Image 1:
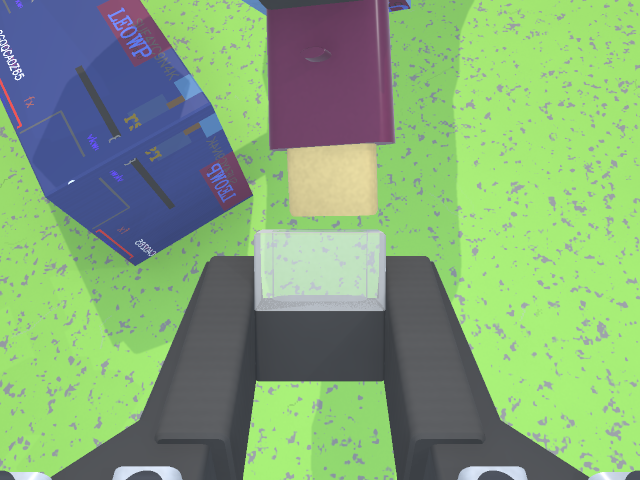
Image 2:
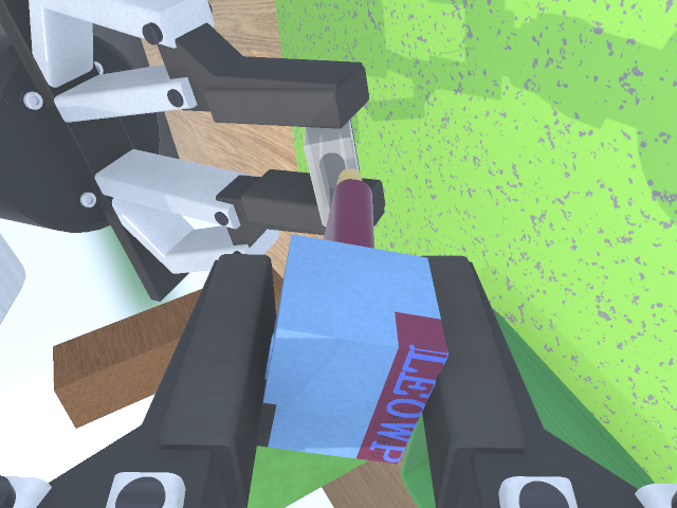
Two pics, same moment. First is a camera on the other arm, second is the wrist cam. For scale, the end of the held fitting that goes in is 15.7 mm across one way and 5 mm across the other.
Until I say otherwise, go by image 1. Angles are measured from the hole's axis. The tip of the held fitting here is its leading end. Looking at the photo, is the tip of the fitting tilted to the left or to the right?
To the right.

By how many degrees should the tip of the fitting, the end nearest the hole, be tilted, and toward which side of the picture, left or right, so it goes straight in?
2° to the left

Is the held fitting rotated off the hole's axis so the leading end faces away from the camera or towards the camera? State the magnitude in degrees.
Away, 2 degrees

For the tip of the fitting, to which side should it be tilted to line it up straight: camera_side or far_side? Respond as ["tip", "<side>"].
["tip", "camera_side"]

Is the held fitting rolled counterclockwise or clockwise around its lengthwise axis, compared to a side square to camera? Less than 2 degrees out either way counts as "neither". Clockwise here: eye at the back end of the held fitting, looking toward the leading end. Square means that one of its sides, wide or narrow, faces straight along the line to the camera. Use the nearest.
Clockwise

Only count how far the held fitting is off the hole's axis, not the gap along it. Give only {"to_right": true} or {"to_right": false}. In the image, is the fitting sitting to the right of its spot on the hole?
{"to_right": true}

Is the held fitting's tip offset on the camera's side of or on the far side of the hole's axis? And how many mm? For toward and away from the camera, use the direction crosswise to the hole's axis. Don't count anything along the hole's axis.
Far side, 1.4 mm

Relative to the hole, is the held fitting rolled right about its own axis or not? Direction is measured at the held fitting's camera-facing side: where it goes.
No

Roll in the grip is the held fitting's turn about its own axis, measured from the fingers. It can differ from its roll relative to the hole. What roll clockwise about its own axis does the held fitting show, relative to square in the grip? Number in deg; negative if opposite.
11
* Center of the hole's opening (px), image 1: (319, 230)
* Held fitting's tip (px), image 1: (332, 215)
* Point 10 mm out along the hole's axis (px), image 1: (319, 170)
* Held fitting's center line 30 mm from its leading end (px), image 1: (326, 31)
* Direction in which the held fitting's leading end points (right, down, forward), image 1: [0.04, 0.99, 0.12]
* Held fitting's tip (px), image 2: (344, 198)
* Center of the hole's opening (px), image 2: (336, 185)
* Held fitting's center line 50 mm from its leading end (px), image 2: (344, 374)
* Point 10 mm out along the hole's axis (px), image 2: (337, 209)
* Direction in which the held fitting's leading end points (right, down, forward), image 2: [0.01, -0.58, 0.81]
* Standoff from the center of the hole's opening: 2.6 mm
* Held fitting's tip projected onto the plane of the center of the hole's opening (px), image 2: (344, 192)
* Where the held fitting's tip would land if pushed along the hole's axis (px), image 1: (332, 230)

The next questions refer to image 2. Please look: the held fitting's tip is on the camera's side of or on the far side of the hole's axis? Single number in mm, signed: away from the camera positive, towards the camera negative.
2.0

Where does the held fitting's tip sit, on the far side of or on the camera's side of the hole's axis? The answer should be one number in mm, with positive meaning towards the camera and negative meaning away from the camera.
-2.0
